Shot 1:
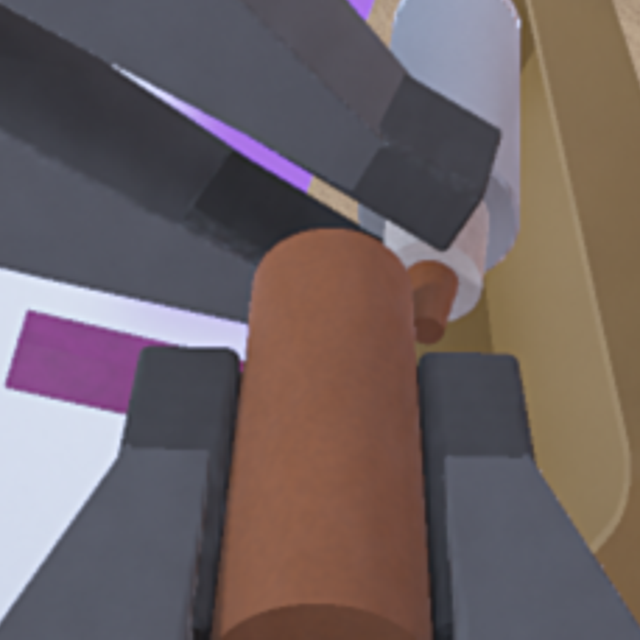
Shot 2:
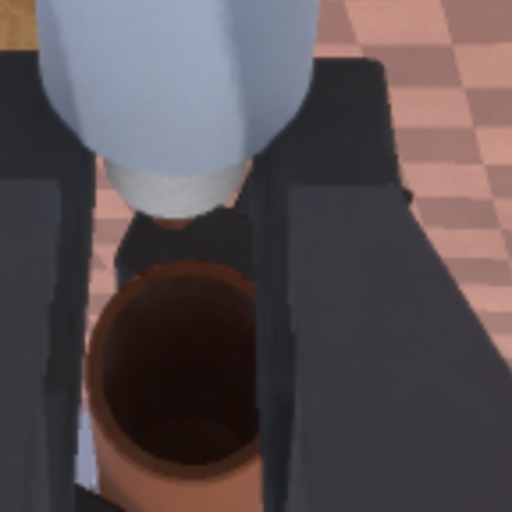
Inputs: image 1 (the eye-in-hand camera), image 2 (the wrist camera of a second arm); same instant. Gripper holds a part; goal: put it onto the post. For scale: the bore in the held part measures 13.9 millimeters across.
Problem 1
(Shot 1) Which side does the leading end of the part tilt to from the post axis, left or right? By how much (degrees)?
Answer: left, 7 degrees
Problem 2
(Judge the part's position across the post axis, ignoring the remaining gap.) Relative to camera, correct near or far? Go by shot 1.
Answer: Far
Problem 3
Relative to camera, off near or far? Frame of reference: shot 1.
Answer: Near
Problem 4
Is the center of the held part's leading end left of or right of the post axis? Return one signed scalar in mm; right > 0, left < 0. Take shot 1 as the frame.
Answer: -10.4
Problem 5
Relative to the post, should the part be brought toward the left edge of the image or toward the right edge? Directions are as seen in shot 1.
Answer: It should be brought toward the right edge.
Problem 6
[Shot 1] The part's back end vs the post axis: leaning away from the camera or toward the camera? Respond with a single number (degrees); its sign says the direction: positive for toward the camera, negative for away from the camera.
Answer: -2
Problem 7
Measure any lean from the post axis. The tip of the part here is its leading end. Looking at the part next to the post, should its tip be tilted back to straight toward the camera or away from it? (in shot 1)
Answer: Its tip should be tilted back away from the camera.
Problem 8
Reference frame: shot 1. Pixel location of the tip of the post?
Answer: (426, 330)
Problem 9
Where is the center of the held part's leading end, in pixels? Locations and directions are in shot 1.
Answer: (332, 289)
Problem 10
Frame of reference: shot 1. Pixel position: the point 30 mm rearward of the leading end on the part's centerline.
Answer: (324, 549)
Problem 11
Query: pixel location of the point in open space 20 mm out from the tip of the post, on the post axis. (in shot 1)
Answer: (411, 481)
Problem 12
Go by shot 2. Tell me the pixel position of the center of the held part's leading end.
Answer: (190, 365)
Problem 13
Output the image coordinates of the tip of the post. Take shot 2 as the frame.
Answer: (173, 207)
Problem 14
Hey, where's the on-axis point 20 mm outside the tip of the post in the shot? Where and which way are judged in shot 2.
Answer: (171, 330)
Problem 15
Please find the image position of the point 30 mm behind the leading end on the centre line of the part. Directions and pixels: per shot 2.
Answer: (190, 483)
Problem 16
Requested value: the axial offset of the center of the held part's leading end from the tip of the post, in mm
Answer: 2.7 mm
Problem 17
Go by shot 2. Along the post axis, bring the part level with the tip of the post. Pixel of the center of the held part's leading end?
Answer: (191, 348)
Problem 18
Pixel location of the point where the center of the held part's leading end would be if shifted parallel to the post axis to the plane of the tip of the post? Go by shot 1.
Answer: (335, 273)
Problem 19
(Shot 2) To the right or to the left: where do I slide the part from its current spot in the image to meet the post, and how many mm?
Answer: To the left, 1.7 mm
